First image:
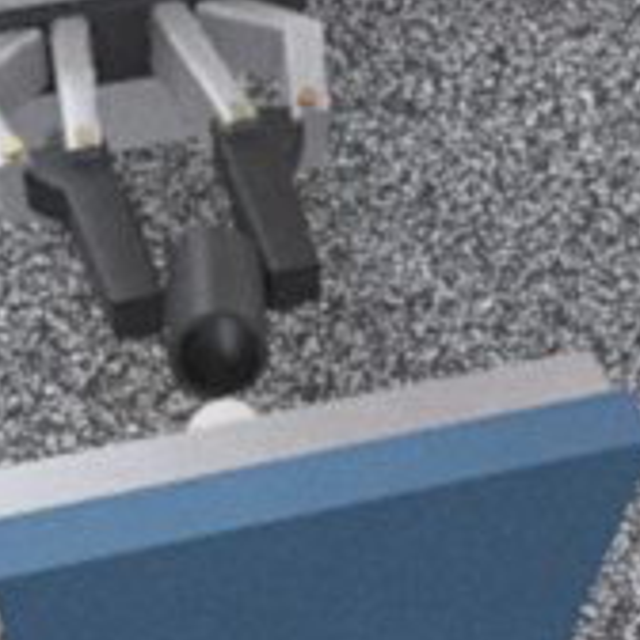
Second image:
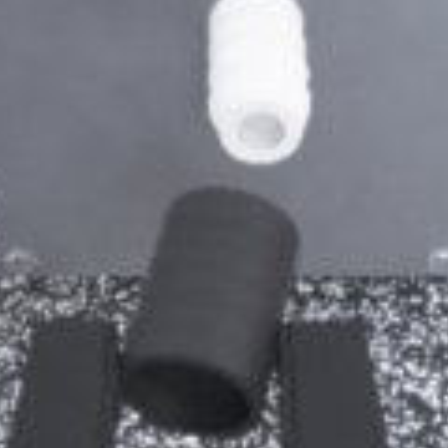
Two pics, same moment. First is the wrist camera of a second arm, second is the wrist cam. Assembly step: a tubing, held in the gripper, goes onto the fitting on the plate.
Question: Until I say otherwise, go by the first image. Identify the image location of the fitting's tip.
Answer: [221, 426]
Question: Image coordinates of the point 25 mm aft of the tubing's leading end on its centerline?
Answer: [213, 277]
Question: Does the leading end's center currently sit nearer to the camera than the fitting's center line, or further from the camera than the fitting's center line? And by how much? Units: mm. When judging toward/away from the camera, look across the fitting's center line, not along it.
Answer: Further, 3.3 mm
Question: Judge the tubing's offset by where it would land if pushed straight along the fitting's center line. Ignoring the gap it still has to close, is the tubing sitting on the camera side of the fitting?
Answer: No
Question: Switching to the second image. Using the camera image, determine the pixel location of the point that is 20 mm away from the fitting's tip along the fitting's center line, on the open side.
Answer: [266, 226]
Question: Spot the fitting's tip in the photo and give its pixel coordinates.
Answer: [261, 132]
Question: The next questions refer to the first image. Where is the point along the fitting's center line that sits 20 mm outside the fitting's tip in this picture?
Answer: [193, 347]
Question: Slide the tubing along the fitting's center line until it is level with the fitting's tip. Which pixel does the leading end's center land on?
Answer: [246, 430]
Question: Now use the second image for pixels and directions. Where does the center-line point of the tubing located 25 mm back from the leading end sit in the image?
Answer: [191, 385]
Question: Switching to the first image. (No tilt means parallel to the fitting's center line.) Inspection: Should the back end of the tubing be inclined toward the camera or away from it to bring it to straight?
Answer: The back end should be inclined 10° toward the camera.
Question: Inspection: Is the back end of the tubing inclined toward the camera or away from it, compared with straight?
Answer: The back end is inclined 10° away from the camera.
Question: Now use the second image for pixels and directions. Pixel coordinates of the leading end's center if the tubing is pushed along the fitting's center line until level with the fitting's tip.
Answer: [230, 143]
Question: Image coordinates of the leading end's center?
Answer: [232, 231]
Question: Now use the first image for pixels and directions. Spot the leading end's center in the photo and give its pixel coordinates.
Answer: [218, 357]
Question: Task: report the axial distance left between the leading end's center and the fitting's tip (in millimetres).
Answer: 18.7 mm
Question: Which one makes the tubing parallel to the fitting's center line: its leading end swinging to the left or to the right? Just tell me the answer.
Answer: Right
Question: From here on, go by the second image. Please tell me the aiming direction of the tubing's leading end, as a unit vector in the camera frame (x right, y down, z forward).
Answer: [0.22, -0.75, 0.62]
